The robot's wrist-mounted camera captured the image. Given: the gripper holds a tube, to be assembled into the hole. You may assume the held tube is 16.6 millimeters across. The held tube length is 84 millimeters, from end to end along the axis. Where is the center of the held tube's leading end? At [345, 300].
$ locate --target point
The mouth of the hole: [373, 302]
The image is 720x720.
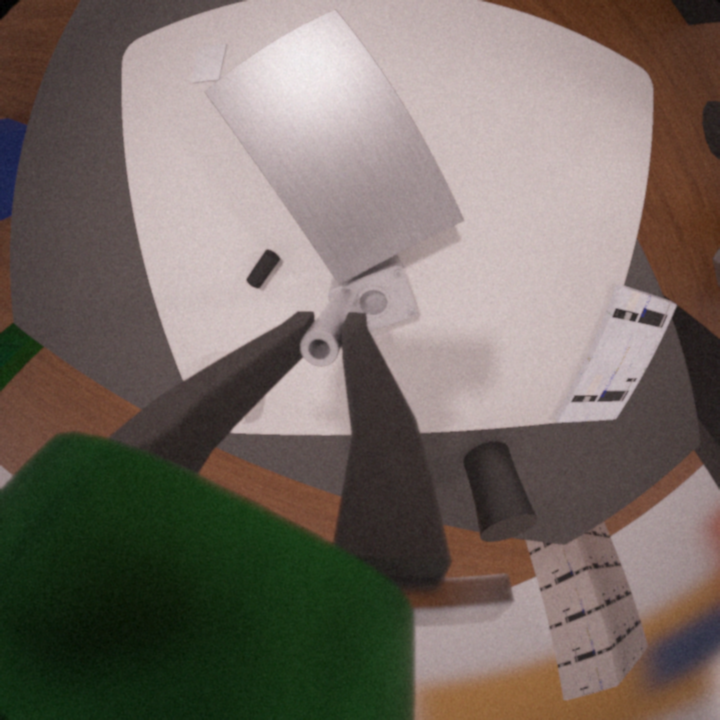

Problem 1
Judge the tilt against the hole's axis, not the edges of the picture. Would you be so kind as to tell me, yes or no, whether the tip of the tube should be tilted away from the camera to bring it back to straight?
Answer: No
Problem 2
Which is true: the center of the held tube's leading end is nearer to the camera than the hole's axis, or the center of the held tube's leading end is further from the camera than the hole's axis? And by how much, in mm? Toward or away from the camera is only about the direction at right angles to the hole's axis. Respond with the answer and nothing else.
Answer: nearer, 8.4 mm
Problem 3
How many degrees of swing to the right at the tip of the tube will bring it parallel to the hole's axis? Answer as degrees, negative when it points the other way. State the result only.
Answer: -5
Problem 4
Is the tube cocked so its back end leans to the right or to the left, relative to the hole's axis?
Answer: left
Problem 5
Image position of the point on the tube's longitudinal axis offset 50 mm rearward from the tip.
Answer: [332, 324]
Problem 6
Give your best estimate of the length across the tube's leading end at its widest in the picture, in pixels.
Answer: 25 px
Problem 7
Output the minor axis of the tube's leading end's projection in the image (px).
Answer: 24 px
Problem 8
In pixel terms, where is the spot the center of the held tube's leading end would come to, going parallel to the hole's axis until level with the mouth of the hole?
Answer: [346, 292]
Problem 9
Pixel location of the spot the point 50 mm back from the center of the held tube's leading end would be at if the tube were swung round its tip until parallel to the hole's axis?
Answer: [341, 339]
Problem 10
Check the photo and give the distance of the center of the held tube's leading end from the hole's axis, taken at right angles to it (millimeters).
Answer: 20.9 mm
